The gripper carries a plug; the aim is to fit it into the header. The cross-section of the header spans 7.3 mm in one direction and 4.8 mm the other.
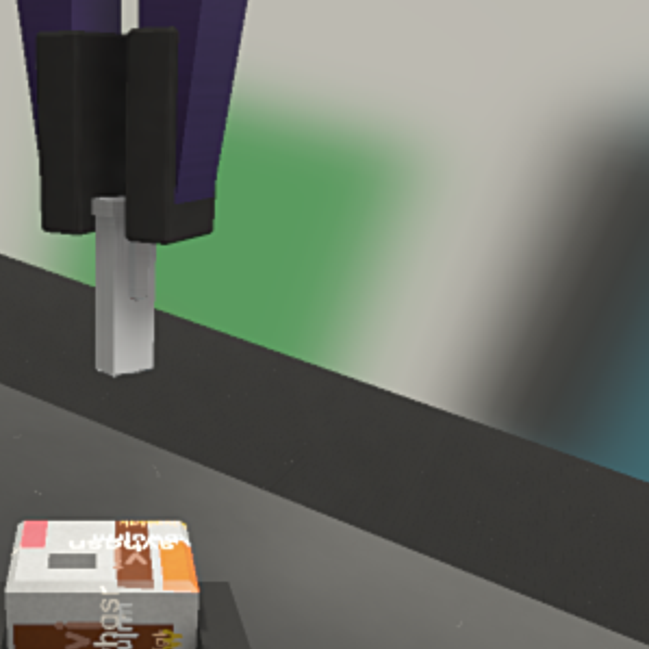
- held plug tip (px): (124, 370)
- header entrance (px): (72, 561)
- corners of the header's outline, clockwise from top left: (48, 553), (96, 553), (96, 568), (47, 568)
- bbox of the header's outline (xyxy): [47, 553, 96, 568]
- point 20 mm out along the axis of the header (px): (70, 434)
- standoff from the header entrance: 26.9 mm
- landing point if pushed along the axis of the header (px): (122, 537)

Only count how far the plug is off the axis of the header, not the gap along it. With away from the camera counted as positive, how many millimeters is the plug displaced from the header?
7.9 mm

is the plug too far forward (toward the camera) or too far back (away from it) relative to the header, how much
too far back, 7.9 mm

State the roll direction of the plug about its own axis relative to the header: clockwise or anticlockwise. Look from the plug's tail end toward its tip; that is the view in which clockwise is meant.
anticlockwise

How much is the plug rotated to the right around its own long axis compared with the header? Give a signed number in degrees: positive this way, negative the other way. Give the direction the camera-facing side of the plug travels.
36
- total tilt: 2 deg
